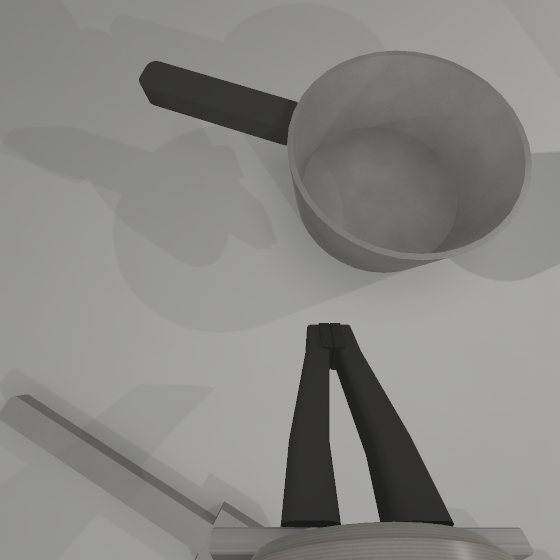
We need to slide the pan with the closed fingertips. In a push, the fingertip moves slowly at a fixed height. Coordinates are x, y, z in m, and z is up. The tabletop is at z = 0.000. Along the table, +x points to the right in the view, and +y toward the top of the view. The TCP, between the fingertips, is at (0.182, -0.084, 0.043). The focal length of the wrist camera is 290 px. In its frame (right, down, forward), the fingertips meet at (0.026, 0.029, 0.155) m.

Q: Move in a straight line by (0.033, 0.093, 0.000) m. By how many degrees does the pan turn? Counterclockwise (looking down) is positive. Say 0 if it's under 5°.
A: 0

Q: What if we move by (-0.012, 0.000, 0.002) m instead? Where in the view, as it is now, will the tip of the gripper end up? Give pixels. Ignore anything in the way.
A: (306, 334)

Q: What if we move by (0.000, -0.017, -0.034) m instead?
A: (320, 365)

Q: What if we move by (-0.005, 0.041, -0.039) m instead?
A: (309, 277)
